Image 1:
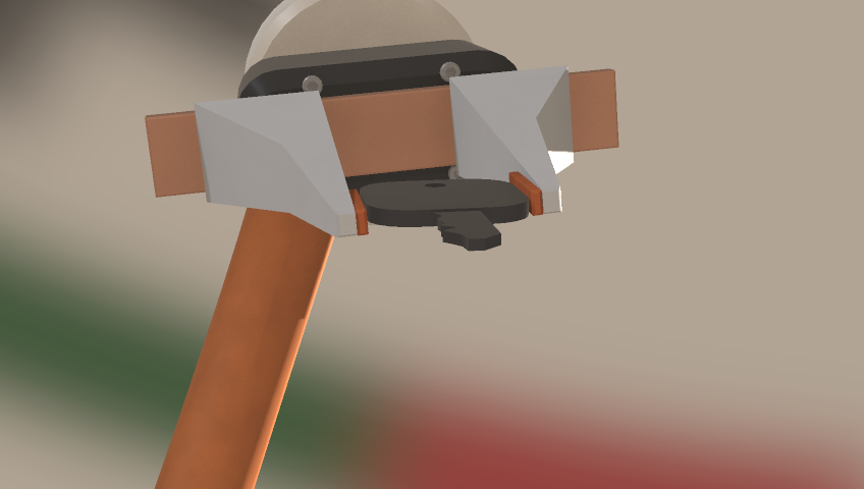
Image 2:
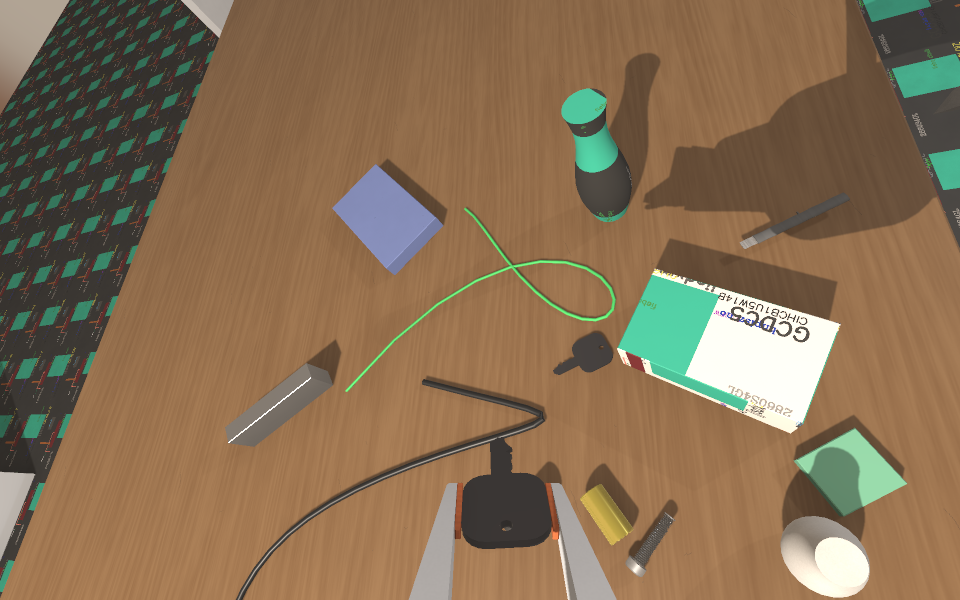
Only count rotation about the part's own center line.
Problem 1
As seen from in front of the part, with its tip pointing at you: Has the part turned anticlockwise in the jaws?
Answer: no
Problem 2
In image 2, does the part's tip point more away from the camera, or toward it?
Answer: away
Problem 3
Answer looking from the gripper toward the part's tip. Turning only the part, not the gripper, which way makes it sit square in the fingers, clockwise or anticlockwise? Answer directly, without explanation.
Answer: clockwise
